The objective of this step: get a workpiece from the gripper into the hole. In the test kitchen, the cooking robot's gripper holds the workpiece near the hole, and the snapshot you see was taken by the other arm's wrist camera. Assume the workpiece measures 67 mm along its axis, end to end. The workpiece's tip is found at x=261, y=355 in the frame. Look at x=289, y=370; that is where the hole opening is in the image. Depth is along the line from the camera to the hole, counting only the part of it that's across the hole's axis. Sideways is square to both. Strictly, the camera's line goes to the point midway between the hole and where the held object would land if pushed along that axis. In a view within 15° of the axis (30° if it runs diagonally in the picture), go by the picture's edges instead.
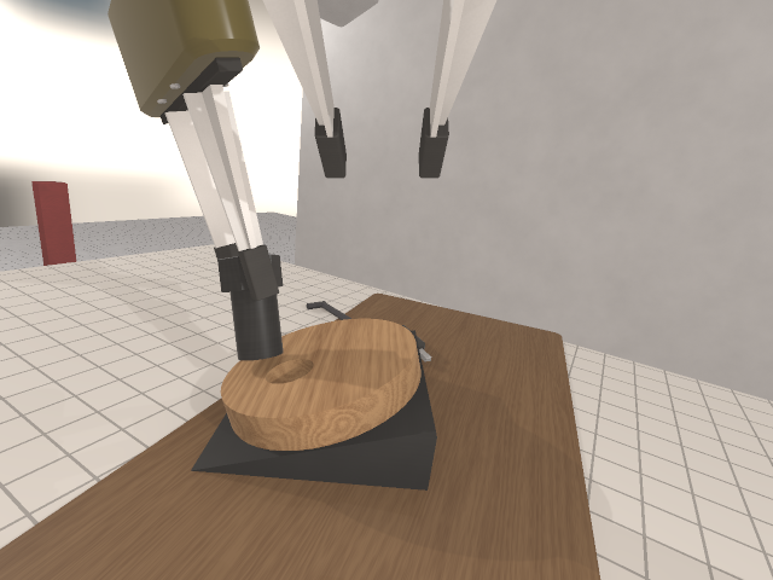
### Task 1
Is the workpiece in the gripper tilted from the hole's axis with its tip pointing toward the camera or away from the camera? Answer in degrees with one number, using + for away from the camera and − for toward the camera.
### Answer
-12
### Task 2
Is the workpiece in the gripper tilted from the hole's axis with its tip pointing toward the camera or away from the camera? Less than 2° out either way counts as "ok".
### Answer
toward
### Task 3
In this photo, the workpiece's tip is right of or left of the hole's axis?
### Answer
left
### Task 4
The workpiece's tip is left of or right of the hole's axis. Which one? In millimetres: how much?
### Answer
left, 14.7 mm
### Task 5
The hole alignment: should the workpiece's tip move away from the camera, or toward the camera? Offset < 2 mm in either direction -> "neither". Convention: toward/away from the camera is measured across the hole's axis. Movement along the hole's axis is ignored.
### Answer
toward
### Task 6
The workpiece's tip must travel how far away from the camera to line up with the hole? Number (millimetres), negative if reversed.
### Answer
-22.4
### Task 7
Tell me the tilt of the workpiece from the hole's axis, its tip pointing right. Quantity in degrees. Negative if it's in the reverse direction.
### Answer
-10
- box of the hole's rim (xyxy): [265, 358, 313, 383]
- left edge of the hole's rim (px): x=265, y=378
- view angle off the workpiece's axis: 80°
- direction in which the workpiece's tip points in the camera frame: [0.10, 0.99, 0.05]
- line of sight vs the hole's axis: 65°
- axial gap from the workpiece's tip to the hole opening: 7.2 mm
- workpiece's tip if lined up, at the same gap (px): x=286, y=360
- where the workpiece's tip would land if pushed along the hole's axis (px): x=263, y=364
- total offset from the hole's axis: 26.8 mm
